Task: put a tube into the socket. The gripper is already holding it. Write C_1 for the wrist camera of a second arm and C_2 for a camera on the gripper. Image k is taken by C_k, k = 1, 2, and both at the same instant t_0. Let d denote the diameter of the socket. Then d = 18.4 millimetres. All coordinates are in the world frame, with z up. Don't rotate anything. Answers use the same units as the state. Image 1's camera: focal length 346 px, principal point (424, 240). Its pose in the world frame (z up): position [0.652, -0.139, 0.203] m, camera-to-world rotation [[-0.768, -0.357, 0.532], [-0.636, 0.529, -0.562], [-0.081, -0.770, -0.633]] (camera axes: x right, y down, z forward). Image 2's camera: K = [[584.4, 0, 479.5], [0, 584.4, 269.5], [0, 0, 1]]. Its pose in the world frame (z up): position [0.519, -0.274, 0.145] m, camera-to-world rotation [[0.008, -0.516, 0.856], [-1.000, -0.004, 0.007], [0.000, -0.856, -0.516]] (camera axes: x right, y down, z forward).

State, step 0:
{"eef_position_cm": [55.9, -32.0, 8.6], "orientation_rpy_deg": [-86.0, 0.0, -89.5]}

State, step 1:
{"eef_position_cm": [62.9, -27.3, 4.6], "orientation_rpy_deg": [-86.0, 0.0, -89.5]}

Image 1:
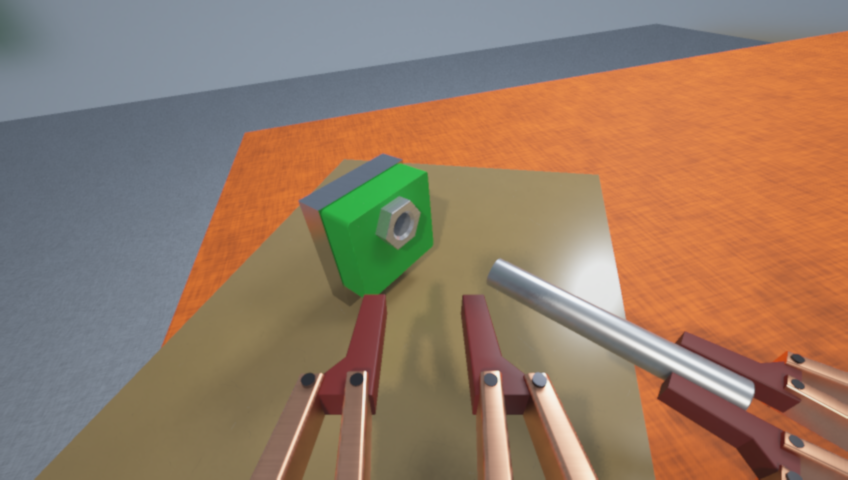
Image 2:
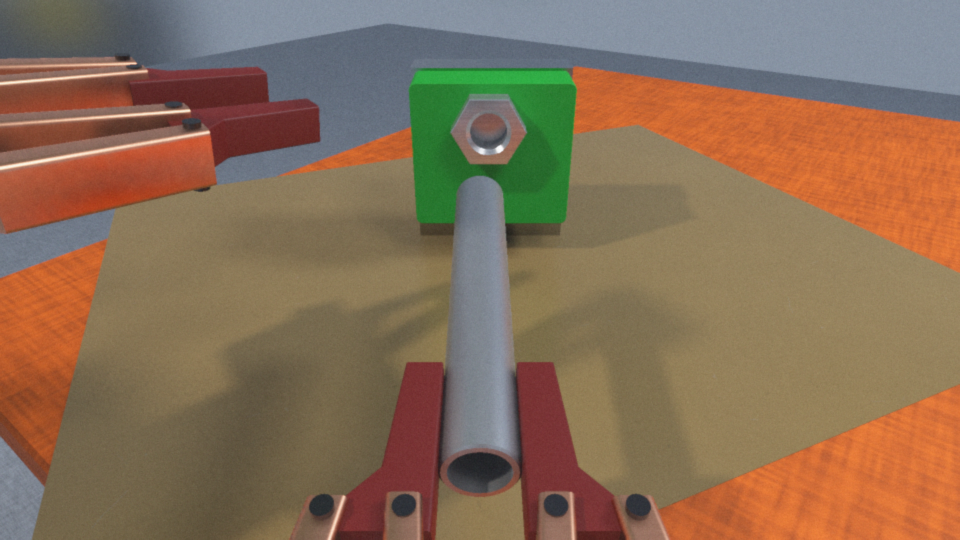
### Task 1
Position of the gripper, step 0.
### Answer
[55.9, -32.0, 8.6]
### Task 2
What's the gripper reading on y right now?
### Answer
-27.3 cm
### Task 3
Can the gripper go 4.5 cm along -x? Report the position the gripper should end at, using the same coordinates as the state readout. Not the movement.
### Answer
[58.4, -27.3, 4.6]
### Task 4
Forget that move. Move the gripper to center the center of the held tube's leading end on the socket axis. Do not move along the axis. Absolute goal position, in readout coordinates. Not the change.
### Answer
[62.9, -27.7, 4.6]
